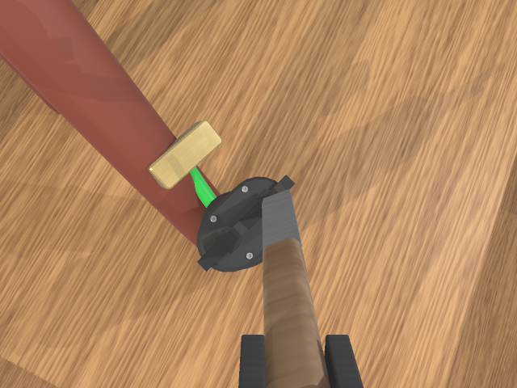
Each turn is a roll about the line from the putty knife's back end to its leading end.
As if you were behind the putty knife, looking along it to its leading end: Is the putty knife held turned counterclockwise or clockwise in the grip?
counterclockwise
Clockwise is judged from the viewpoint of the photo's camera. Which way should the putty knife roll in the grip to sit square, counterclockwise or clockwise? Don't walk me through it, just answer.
clockwise
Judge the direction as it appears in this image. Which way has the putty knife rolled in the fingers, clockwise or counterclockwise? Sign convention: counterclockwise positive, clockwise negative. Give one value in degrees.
21
